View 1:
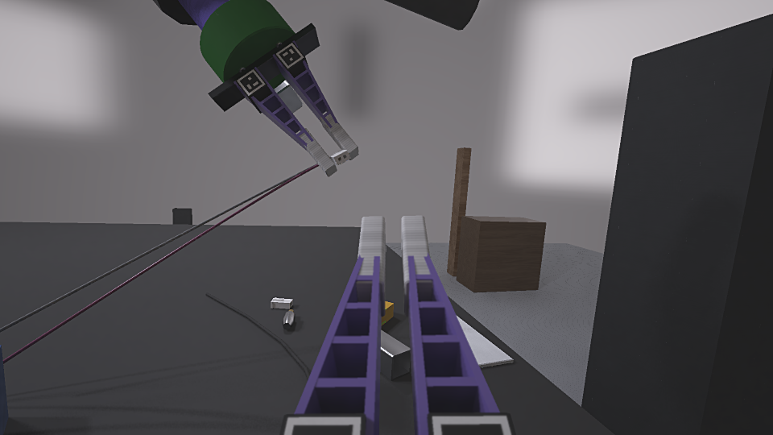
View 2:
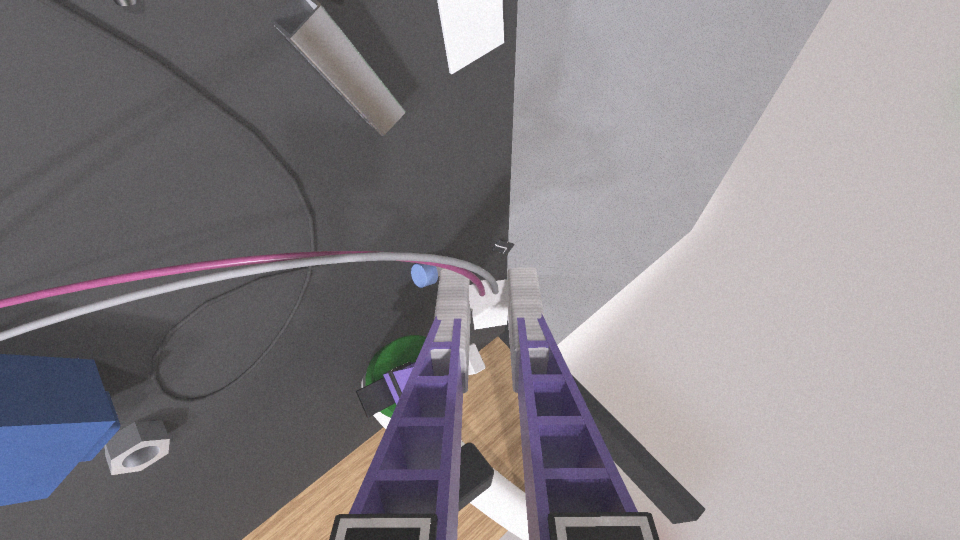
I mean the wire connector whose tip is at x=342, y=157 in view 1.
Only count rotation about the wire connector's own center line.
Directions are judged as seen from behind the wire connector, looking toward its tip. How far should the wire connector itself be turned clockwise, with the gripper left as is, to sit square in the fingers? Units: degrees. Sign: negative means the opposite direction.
9
